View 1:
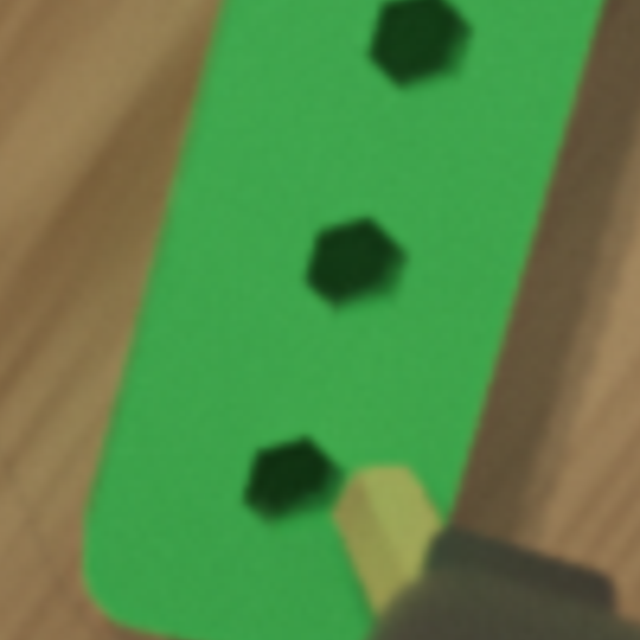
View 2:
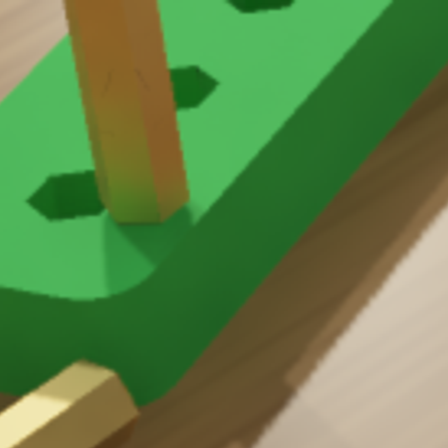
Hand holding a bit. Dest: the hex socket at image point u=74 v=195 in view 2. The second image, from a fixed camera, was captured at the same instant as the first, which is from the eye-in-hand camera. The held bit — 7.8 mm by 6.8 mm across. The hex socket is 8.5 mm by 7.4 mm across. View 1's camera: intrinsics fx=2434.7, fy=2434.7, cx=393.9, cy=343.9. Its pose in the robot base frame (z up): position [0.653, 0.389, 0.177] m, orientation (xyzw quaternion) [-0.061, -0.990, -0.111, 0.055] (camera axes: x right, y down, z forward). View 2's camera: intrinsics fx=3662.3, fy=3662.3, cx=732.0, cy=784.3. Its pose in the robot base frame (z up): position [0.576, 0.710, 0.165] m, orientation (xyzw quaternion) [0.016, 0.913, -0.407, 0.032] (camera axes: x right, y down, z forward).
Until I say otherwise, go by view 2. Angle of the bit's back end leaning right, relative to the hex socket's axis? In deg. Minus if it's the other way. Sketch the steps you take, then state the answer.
Leading end at (145, 203)
10 mm back along its center line: (128, 105)
If it were straight, that would be at (124, 102)
The difference has a component of 3.1 px right
At about 12.05 px/mm, that's 3.1 / 12.05 = 0.3 mm
Its back end leans asin(0.3 / 10) = 2° that way, so its leading end points left
=> +2
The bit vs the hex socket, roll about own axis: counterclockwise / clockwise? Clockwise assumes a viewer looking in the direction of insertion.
Clockwise
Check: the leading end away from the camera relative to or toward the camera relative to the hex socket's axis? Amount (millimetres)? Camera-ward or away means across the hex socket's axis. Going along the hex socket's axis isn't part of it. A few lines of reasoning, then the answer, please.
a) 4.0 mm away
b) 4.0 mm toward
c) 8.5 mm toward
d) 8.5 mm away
View 2: leading end at (145, 203), hex socket at (74, 195)
View 1: leading end at (382, 507), hex socket at (294, 486)
Let g be the gap along the axis, d the offset away from view 2's camera, and s the offset to the right in view 2
s ≈ 5.8 mm
In view 2 it looks -1.9 mm out along the axis: 0.85 g + 0.52 d - 0.01 s = -1.9
In view 1 it looks 3.5 mm out along the axis: 0.28 g - 0.96 d - 0.07 s = 3.5
Solving: g = 0.3 mm, d = -4.0 mm
=> b
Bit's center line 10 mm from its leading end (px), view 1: (403, 551)
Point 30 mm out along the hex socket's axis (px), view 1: (331, 610)
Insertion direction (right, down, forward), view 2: [0.07, 0.74, 0.67]
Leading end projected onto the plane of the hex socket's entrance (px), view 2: (146, 206)
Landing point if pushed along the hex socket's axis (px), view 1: (381, 506)
